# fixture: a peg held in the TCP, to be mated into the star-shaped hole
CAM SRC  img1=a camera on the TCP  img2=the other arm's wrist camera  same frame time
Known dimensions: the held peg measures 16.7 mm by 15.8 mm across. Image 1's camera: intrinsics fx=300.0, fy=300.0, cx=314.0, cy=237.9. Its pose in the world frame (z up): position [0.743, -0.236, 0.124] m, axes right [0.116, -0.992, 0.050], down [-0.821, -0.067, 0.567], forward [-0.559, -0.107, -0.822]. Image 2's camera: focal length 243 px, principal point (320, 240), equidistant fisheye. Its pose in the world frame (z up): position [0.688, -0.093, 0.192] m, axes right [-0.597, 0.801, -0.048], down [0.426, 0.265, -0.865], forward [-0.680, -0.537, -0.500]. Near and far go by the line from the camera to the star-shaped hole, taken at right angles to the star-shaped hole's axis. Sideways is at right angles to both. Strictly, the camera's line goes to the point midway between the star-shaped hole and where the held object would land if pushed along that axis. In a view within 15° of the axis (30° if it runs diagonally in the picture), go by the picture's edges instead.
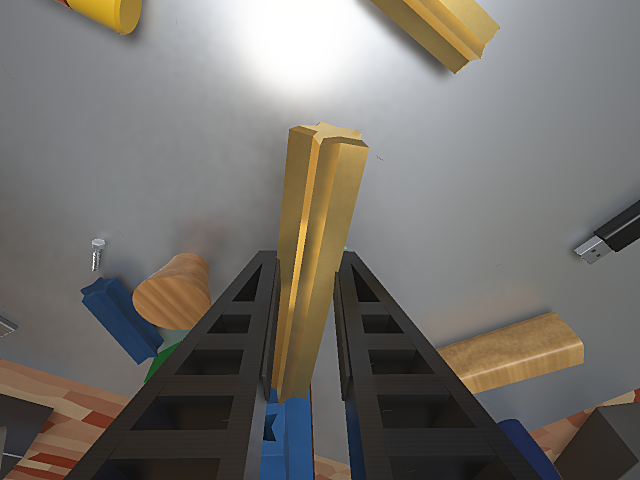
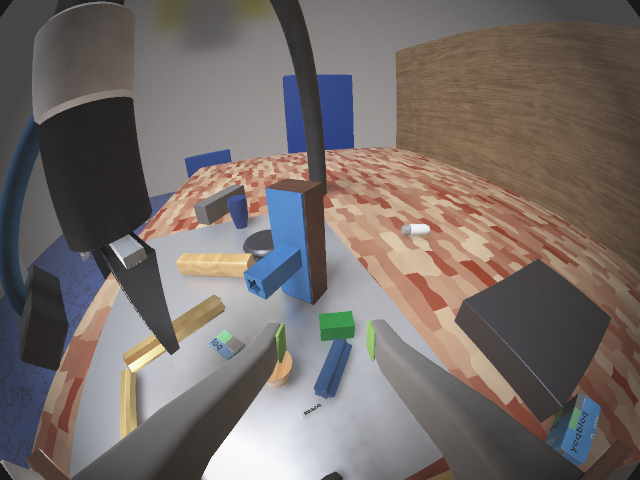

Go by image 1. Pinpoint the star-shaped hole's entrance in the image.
(259, 427)

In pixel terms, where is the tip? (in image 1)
(287, 385)

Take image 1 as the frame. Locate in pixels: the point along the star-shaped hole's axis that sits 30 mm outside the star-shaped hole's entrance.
(252, 389)

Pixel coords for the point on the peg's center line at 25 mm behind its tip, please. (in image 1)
(294, 343)

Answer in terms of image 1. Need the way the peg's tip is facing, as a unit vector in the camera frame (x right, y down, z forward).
[-0.15, 0.82, 0.55]

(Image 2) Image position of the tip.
(220, 302)

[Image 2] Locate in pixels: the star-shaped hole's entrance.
(254, 286)

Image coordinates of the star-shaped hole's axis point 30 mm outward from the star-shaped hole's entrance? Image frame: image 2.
(228, 307)

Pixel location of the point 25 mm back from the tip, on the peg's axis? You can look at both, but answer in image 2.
(196, 318)

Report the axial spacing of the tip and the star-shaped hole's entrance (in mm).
28.6

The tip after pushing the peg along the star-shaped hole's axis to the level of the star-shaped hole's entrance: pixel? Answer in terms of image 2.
(244, 283)

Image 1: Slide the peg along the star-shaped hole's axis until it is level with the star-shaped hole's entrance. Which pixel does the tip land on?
(289, 421)

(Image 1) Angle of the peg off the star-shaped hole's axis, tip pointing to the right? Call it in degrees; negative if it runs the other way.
-7

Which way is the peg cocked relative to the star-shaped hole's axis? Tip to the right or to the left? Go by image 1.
left
